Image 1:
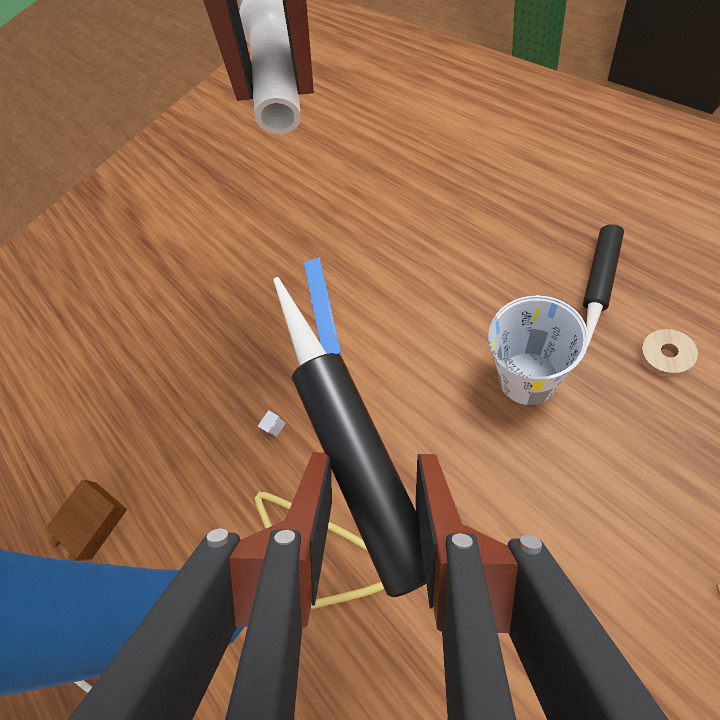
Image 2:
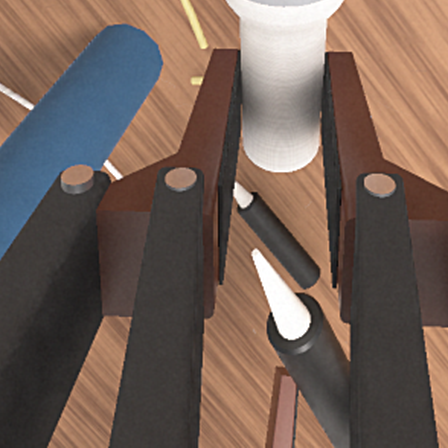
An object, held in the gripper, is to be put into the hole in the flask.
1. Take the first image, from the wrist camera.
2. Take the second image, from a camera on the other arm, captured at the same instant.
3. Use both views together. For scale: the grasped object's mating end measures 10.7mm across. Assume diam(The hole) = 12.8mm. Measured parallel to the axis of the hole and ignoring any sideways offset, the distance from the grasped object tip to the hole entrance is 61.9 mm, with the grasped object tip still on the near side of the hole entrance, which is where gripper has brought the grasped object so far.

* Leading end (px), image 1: (276, 279)
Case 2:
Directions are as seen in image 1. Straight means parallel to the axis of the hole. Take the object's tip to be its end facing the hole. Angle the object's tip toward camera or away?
toward
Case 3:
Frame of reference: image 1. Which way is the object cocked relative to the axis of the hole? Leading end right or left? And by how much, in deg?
Left, 18 degrees
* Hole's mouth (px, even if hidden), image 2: (280, 139)
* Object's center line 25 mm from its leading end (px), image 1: (302, 337)
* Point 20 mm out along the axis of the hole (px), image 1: (281, 160)
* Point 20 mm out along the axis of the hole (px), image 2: (279, 195)
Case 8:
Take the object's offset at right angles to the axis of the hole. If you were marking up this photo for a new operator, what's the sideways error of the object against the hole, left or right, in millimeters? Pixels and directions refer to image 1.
Left, 4.9 mm
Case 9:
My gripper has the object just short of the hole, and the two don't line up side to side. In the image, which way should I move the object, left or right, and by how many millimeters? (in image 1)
Right, 4.9 mm
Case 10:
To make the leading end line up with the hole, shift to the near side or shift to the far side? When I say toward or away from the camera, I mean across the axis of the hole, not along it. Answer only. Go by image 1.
Near side
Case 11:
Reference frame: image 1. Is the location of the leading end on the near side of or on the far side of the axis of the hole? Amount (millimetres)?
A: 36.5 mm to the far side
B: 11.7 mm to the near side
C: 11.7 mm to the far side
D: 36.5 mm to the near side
C
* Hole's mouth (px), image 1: (277, 116)
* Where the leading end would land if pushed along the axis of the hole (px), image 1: (266, 139)
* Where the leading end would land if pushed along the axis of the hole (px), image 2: (253, 101)
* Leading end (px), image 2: (255, 252)
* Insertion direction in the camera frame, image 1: [-0.12, -0.95, 0.27]
